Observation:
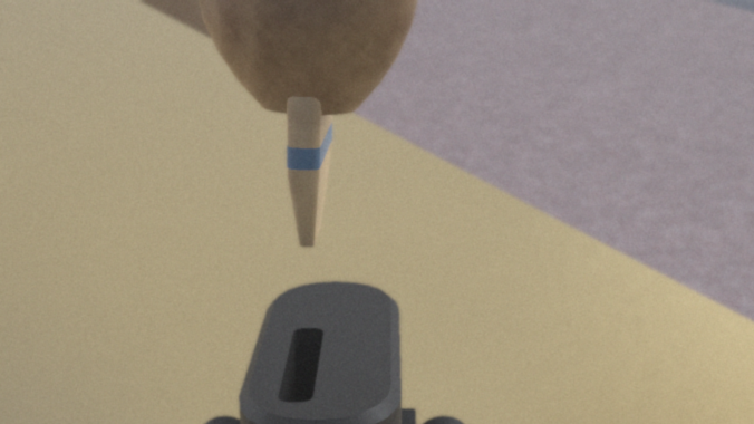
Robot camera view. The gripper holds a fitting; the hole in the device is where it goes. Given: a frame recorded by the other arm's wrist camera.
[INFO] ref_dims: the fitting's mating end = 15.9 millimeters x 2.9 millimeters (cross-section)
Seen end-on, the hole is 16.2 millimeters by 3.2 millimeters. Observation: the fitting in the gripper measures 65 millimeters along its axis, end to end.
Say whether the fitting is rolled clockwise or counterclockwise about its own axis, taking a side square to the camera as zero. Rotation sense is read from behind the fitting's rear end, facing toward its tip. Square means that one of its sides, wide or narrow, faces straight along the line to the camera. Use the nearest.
Clockwise
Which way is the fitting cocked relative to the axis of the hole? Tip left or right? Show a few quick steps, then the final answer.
Tip at [310, 235]
20 mm back along its center line: [312, 23]
If it were straight, that would be at [302, 23]
The difference has a component of 9.7 px right
At about 11.13 px/mm, that's 9.7 / 11.13 = 0.9 mm
Its rear end leans asin(0.9 / 20) = 3° that way, so its tip points left
Answer: Left
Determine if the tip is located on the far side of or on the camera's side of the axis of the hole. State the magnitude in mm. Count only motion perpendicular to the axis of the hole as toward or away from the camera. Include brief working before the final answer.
Tip at [310, 235], hole at [302, 361]
Gap along the axis ≈ 11.3 mm
Pushed straight in, it lands at [314, 339]
Its miss has a component of 21.7 px away from the camera
Scale that way ≈ 4.29 px/mm
Offset = 21.7 / 4.29 = 5.1 mm
Answer: 5.1 mm to the far side
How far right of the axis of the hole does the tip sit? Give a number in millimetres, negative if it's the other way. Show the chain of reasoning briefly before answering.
Tip at [310, 235], hole at [302, 361]
Gap along the axis ≈ 11.3 mm
Pushed straight in, it lands at [314, 339]
Its miss has a component of 12.3 px right
Scale that way ≈ 10.0 px/mm
Offset = 12.3 / 10.0 = 1.2 mm
Answer: +1.2
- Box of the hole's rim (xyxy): [278, 328, 323, 402]
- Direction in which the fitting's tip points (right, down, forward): [-0.04, 0.94, 0.35]
